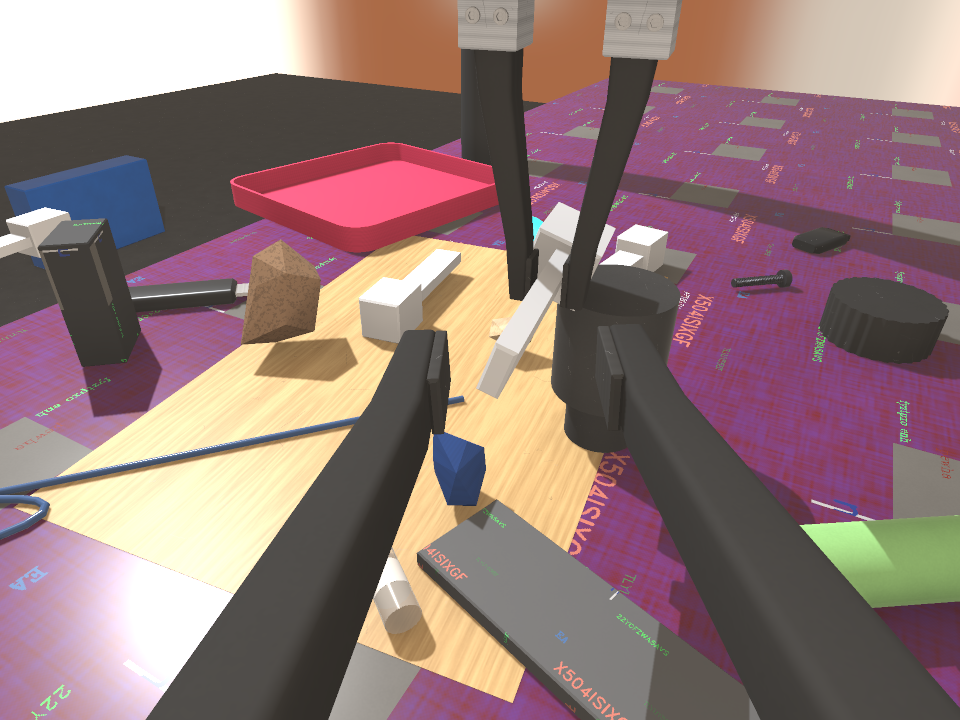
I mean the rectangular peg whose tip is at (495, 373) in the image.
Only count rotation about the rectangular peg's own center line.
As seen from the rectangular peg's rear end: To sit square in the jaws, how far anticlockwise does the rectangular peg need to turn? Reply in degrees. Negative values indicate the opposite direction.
-18.6
